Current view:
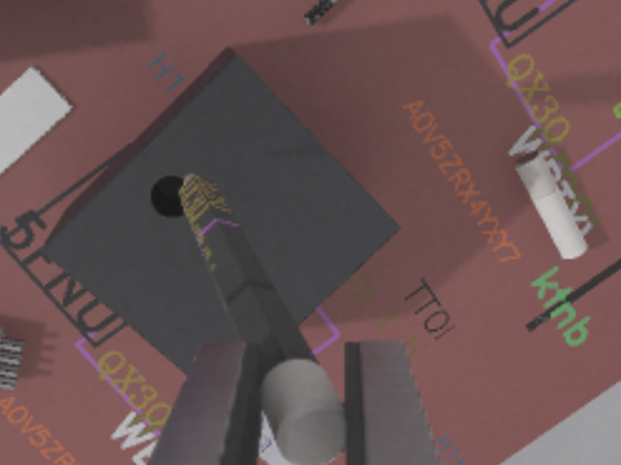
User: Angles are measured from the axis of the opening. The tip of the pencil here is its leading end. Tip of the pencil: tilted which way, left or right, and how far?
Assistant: 7° to the left

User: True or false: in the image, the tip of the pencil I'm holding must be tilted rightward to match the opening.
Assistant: True

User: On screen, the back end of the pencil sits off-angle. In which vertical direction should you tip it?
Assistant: Up

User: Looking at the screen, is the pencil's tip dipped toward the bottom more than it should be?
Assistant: No

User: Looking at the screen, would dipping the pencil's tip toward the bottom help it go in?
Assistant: Yes

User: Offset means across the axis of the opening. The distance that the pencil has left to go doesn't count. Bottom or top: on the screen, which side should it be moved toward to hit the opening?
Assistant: bottom

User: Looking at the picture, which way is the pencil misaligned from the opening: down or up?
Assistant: Up

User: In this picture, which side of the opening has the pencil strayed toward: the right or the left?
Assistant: It has strayed toward the right.

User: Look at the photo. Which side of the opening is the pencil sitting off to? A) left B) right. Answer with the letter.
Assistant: B
